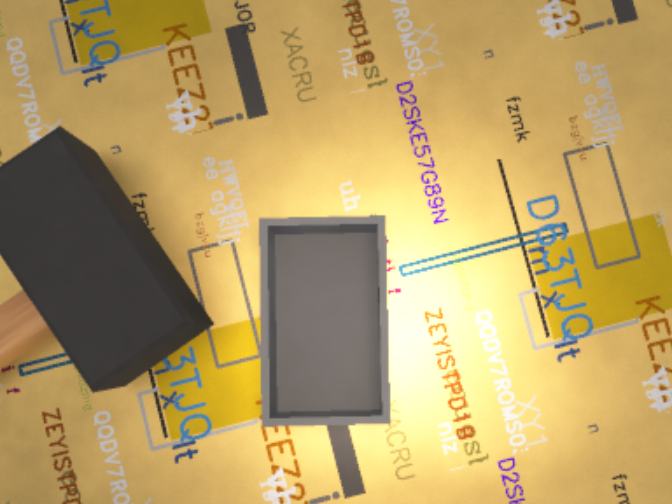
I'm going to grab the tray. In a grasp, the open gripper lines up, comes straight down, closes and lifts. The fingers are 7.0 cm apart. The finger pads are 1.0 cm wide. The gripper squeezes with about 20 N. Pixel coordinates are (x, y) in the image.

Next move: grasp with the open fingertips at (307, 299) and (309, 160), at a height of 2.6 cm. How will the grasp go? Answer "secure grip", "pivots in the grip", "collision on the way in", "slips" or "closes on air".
secure grip
